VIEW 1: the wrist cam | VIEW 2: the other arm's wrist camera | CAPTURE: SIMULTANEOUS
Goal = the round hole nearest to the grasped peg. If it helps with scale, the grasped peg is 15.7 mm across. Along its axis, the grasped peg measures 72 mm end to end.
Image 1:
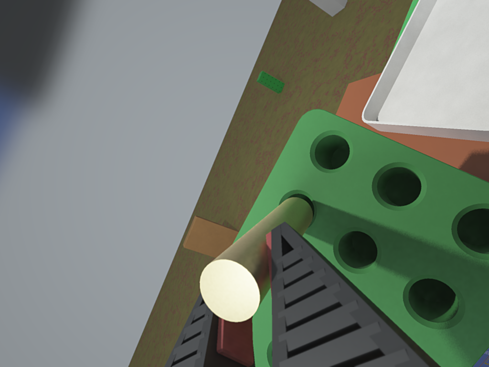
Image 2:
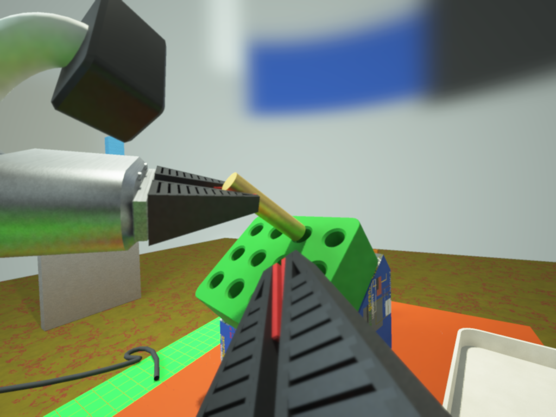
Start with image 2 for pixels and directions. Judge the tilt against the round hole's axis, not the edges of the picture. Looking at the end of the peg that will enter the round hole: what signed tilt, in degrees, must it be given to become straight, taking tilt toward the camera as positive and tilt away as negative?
3°

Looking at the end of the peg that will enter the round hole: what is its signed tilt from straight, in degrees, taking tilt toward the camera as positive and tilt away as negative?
-3°
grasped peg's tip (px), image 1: (295, 213)
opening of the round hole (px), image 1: (296, 210)
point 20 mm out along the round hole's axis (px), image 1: (278, 211)
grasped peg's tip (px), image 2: (298, 232)
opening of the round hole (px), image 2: (301, 234)
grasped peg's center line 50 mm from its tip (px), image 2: (253, 199)
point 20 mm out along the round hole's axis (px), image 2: (290, 217)
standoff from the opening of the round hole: 4 mm
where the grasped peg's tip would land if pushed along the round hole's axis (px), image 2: (300, 235)
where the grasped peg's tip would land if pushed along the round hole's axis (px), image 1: (298, 213)

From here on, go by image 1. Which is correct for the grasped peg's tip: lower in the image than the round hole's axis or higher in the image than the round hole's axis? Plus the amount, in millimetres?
lower, 2 mm

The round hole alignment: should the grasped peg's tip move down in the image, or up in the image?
up
